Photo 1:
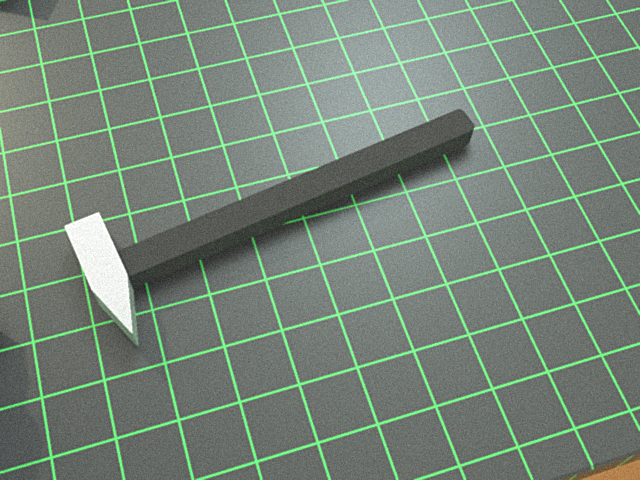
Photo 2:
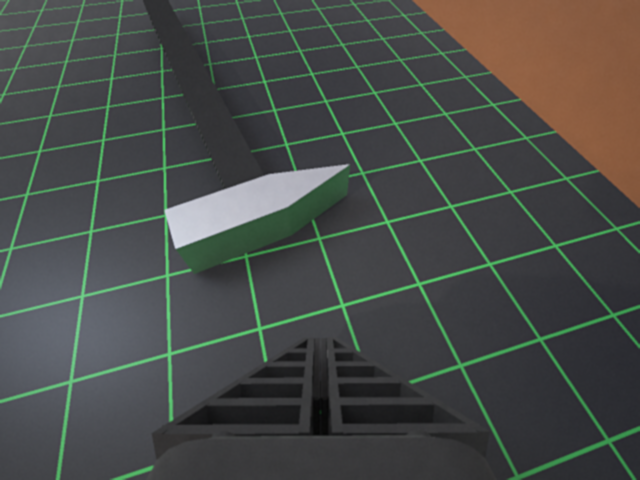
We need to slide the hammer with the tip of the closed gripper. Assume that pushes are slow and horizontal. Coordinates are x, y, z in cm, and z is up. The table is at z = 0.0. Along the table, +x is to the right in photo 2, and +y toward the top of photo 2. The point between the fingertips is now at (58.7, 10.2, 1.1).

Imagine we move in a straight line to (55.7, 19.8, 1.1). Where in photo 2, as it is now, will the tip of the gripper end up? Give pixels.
(262, 169)

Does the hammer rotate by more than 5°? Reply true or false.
true

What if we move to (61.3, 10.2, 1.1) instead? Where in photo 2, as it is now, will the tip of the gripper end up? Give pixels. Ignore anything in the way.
(392, 356)

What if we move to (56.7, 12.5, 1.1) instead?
(269, 297)
